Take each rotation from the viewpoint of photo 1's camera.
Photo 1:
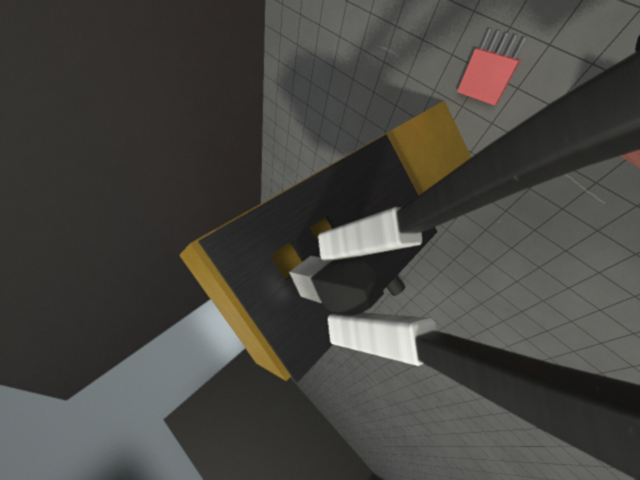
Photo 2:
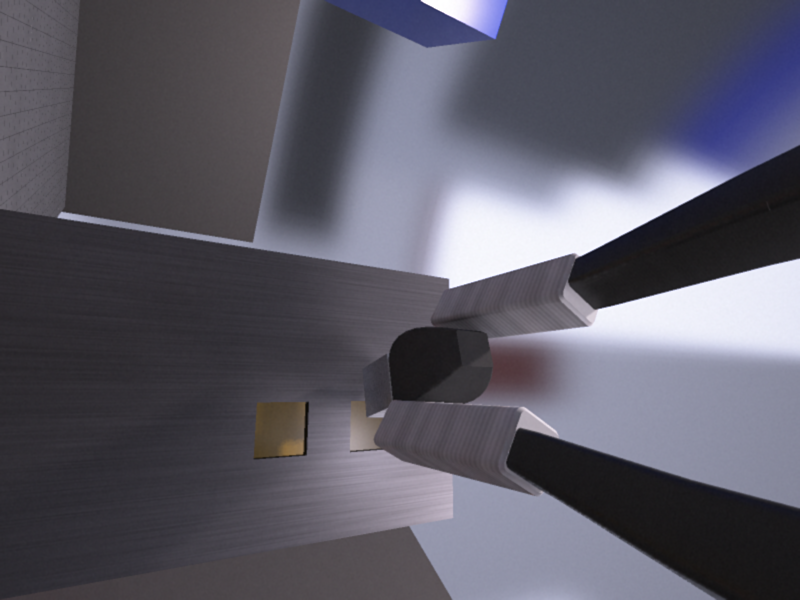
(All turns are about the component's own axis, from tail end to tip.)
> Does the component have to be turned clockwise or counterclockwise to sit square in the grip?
Clockwise

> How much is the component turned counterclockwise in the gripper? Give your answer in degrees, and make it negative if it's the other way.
29.3
